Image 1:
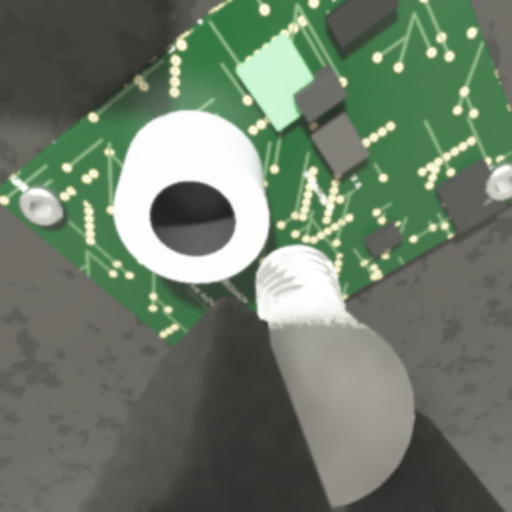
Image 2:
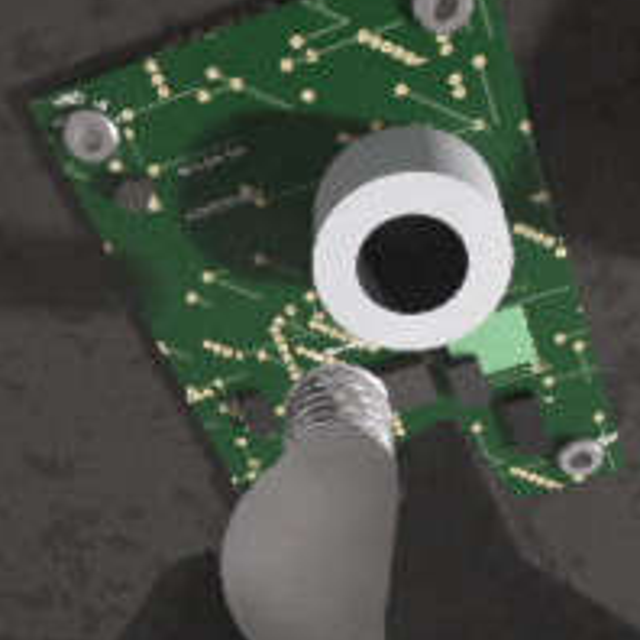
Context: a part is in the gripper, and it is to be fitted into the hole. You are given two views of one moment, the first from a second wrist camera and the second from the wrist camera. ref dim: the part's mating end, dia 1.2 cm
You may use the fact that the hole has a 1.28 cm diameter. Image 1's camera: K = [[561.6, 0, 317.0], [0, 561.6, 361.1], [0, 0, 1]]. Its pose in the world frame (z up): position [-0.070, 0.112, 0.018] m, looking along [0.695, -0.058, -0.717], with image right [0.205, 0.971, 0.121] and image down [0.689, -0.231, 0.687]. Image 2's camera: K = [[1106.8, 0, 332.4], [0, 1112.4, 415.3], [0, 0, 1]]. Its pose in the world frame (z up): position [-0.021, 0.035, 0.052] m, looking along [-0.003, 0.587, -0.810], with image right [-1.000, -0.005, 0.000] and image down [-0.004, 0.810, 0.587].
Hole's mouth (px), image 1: [193, 220]
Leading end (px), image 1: [295, 278]
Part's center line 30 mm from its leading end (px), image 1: [321, 439]
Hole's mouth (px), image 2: [412, 265]
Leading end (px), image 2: [337, 405]
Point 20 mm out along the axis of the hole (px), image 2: [424, 364]
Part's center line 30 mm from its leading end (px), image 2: [338, 597]
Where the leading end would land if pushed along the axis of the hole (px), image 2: [337, 362]
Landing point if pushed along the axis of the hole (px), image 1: [290, 246]

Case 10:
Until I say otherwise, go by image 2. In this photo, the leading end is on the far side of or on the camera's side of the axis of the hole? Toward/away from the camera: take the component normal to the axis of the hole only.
Far side

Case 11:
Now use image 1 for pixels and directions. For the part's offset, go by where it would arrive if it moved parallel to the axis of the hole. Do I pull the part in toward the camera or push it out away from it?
Pull it in toward the camera, 4.8 mm.

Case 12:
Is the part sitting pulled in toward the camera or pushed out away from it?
Pushed out away from the camera, 4.8 mm.
